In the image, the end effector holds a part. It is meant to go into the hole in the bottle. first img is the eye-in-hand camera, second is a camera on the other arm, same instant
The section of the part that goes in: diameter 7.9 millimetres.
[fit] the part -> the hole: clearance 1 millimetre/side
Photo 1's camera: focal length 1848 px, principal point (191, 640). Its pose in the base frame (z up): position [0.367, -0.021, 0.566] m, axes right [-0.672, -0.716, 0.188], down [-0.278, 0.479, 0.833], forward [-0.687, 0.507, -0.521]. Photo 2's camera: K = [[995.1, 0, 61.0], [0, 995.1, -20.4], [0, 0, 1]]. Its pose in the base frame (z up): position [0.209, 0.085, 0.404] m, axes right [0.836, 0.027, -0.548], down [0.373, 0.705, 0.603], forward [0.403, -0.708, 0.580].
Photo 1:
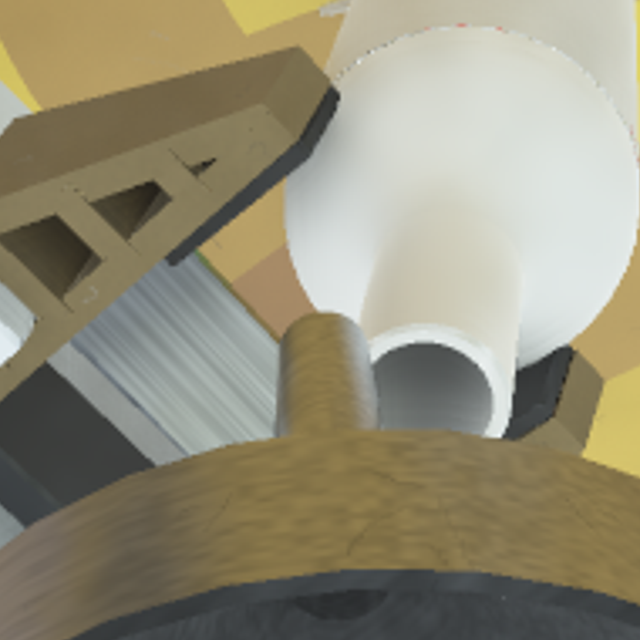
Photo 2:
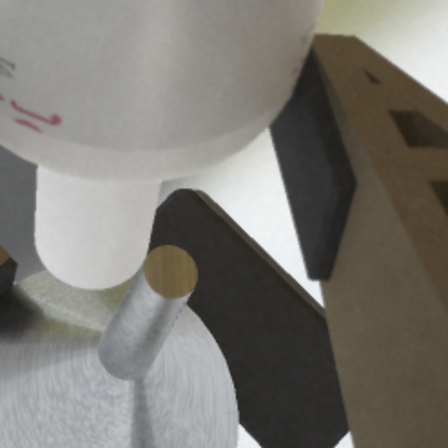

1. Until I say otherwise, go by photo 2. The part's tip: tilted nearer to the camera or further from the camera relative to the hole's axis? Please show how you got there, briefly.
Tip at (170, 271)
50 mm back along its center line: (103, 391)
If it were straight, that would be at (131, 438)
The difference has a component of 38.4 px further from the camera
At about 6.57 px/mm, that's 38.4 / 6.57 = 5.8 mm
Its back end leans asin(5.8 / 50) = 7° that way, so its tip points nearer to the camera
=> Nearer

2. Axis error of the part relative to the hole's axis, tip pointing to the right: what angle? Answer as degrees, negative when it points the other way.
6

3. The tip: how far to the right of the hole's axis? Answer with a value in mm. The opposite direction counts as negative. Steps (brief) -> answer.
Tip at (170, 271), hole at (91, 238)
Gap along the axis ≈ 5.8 mm
Pushed straight in, it lands at (176, 245)
Its miss has a component of 85.2 px to the right
Scale that way ≈ 9.07 px/mm
Offset = 85.2 / 9.07 = 9.4 mm
=> 9.4

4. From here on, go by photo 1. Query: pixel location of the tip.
(323, 353)

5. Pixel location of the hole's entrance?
(425, 403)

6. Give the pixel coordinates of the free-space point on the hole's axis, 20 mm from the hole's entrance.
(399, 547)

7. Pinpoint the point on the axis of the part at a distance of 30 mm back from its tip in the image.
(339, 577)

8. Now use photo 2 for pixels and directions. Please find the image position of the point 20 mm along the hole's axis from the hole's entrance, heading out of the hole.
(81, 322)

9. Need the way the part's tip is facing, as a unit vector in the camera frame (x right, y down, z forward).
[0.12, -0.60, -0.79]

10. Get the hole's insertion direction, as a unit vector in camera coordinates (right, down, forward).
[0.04, -0.71, -0.70]

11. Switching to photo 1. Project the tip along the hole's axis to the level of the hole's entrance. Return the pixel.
(333, 317)

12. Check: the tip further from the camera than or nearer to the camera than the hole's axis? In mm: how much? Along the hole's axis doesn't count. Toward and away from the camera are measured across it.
Nearer, 5.3 mm

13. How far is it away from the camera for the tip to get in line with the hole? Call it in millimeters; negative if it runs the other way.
5.3
